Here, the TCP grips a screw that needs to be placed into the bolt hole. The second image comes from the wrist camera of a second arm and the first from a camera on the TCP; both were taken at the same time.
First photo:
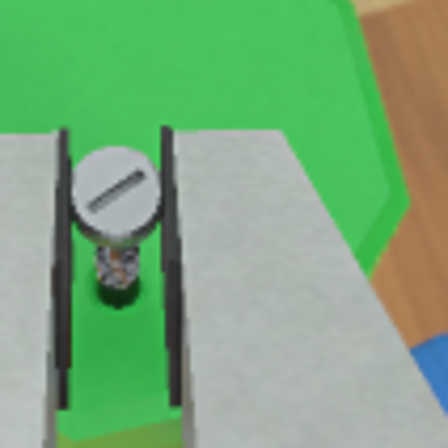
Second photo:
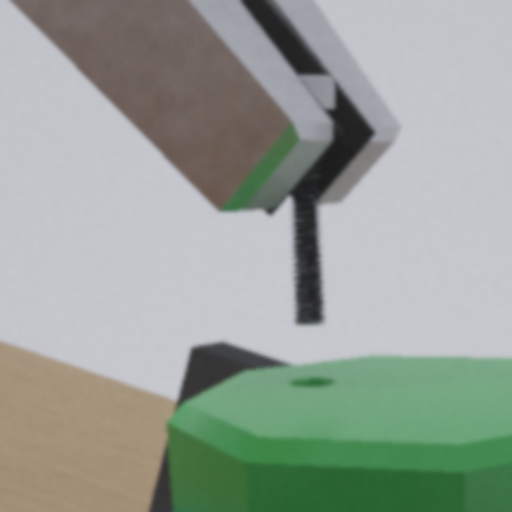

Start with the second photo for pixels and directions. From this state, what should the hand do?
It's lined up and straight, so slide it straight in.
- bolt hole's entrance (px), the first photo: [117, 284]
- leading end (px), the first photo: [117, 267]
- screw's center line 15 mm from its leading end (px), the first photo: [116, 214]
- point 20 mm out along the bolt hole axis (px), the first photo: [116, 215]
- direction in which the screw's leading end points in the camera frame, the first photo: [-0.01, 0.29, 0.96]
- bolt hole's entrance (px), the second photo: [312, 382]
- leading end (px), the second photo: [310, 323]
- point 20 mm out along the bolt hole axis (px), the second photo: [303, 150]
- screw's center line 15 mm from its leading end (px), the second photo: [303, 146]
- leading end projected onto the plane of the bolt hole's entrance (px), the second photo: [312, 382]
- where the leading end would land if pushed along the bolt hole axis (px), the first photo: [117, 284]
